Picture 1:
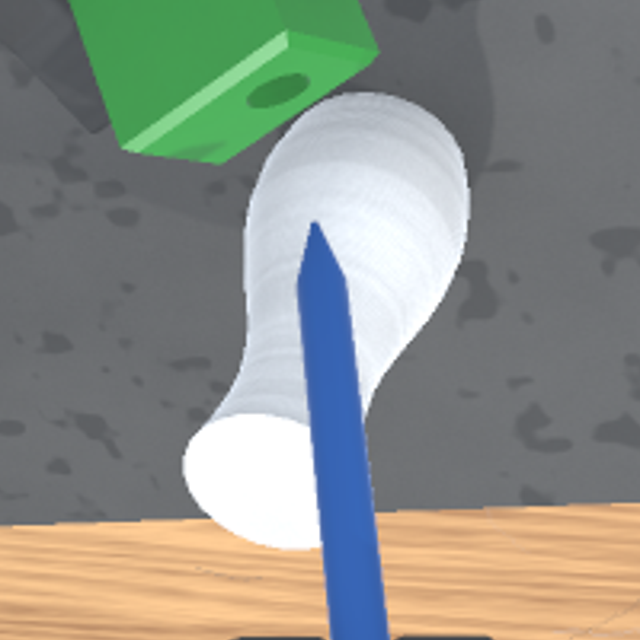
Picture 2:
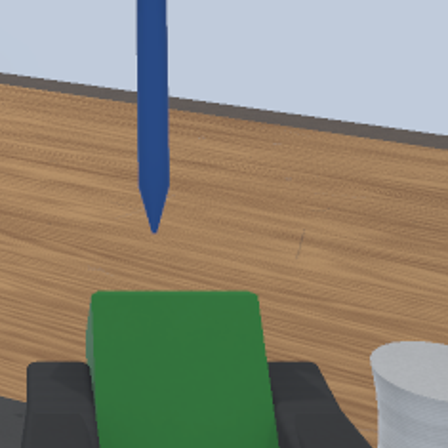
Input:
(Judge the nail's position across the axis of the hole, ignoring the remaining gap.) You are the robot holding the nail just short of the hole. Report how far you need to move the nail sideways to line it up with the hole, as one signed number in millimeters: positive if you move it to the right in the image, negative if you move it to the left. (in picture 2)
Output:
-2.2 mm

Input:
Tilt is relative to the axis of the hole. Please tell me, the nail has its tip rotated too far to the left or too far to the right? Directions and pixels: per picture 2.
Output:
Too far to the left.

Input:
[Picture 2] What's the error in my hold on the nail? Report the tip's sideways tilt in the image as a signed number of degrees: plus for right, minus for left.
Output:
-4°

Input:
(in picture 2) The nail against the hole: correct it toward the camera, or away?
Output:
toward the camera

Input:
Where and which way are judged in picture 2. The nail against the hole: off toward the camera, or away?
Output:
away

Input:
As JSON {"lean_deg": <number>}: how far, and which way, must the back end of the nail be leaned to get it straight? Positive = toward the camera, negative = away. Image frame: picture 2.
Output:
{"lean_deg": -22}
